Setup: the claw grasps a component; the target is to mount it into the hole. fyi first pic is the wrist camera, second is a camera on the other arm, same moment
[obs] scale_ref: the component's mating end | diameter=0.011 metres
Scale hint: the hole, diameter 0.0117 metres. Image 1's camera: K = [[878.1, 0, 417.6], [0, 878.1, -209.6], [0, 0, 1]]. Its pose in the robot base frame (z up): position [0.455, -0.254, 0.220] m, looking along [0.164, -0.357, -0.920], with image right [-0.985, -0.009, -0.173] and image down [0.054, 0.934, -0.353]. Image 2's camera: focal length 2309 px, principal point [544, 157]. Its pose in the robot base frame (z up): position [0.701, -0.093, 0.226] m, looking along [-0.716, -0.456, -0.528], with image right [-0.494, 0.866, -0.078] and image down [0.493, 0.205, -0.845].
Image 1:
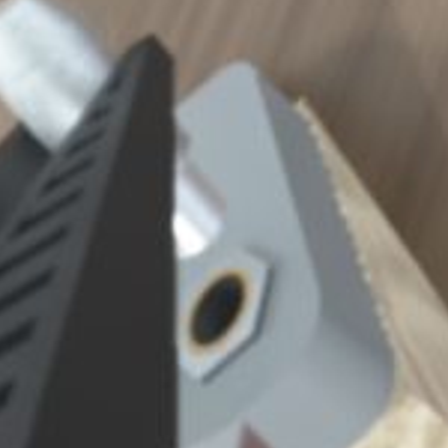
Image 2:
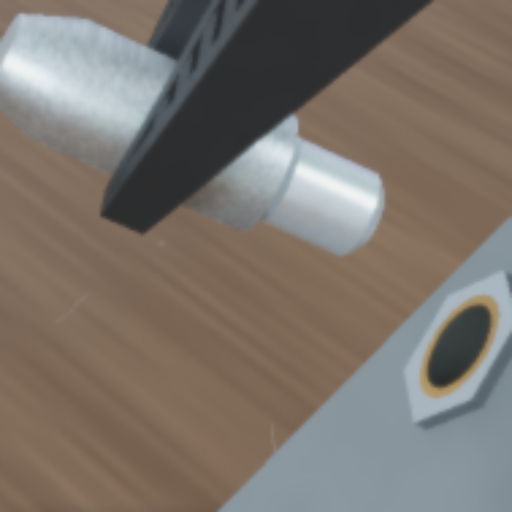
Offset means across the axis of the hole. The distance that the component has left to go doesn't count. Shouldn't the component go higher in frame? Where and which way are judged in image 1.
No
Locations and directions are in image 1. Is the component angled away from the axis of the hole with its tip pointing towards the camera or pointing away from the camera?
towards
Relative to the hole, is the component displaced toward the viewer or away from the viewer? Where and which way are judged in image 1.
Toward the viewer
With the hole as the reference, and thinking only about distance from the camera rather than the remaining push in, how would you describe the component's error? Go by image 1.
Closer to the camera than the target
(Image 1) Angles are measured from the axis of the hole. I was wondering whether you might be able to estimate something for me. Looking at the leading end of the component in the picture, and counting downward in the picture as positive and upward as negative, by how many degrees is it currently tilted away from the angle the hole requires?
+7.5°
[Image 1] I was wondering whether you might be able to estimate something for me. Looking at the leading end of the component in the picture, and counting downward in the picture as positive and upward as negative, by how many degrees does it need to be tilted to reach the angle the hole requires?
-7.5°
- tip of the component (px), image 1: [205, 234]
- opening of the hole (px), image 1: [217, 308]
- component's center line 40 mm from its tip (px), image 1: [38, 49]
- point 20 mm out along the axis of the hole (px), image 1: [136, 248]
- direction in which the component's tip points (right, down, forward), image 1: [0.56, 0.80, 0.23]
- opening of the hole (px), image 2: [459, 345]
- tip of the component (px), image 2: [369, 219]
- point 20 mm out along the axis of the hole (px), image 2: [333, 263]
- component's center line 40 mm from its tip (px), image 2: [67, 82]
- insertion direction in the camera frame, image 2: [0.72, 0.52, 0.45]
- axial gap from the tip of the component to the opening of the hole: 16 mm
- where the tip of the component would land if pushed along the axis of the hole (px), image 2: [465, 284]
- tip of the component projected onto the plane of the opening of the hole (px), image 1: [266, 283]
